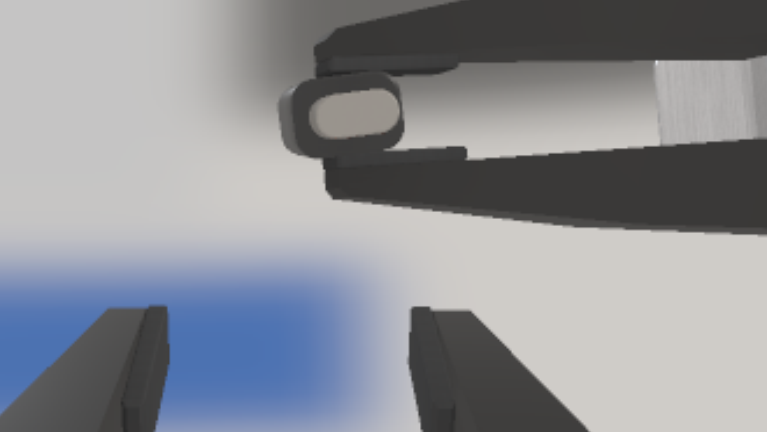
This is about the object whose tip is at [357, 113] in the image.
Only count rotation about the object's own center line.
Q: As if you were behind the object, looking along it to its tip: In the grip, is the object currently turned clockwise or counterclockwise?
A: clockwise
